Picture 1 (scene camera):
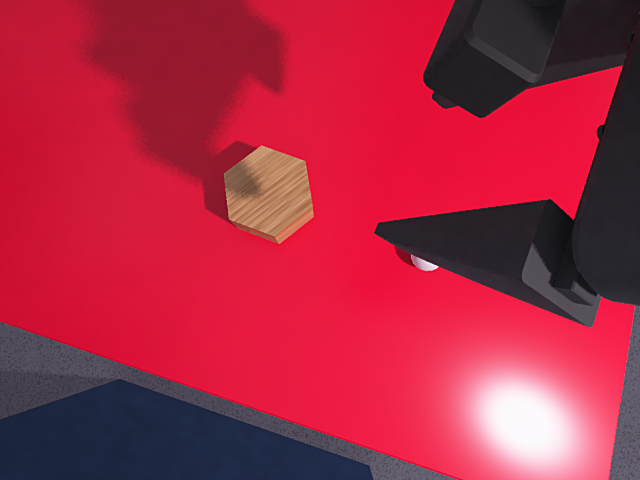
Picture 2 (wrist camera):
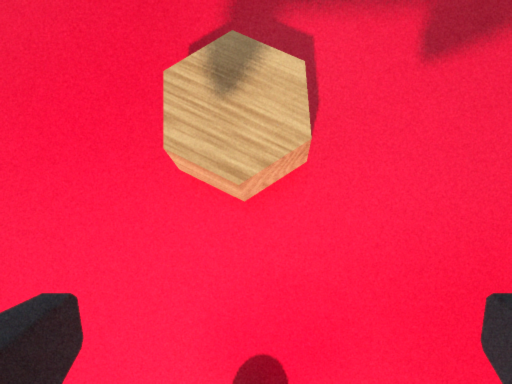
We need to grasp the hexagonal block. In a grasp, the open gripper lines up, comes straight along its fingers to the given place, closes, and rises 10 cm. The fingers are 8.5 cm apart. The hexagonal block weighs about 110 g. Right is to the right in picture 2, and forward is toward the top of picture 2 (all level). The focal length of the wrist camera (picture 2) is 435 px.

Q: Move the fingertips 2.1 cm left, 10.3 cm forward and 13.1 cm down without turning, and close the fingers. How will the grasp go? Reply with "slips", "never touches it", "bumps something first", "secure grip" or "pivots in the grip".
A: secure grip

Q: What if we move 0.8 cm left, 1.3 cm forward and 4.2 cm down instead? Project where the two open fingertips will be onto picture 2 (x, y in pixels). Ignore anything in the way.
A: [117, 269] and [387, 269]

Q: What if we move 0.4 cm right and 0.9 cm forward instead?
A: [101, 275] and [496, 274]
